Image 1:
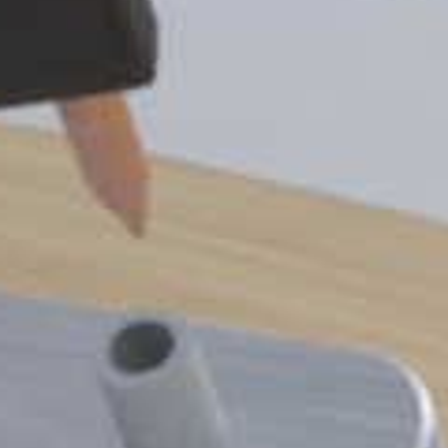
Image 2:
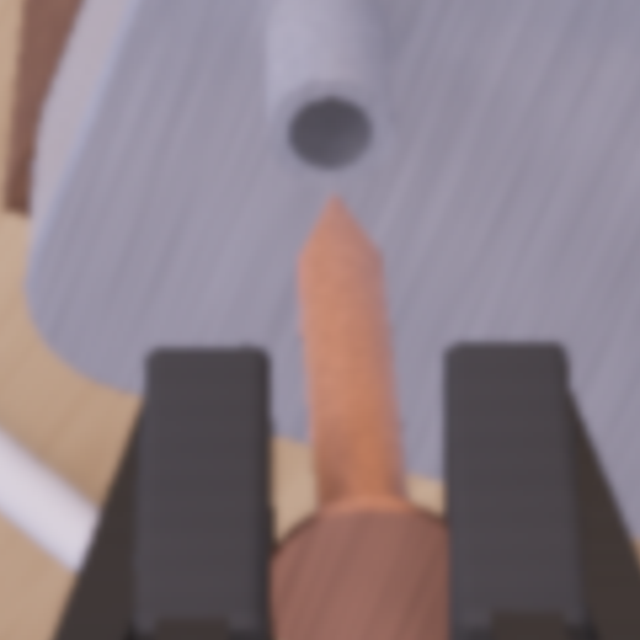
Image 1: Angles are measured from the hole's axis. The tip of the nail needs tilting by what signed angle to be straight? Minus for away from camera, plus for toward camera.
+2°
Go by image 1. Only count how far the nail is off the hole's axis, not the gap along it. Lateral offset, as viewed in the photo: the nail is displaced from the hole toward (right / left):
Right
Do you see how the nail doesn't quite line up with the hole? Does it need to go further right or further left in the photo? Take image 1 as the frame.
It needs to go further left.
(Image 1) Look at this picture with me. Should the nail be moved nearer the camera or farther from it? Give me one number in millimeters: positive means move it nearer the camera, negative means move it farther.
-1.0 mm
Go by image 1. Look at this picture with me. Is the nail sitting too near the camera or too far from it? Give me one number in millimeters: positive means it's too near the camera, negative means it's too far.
+1.0 mm
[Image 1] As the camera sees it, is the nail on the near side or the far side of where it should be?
the near side
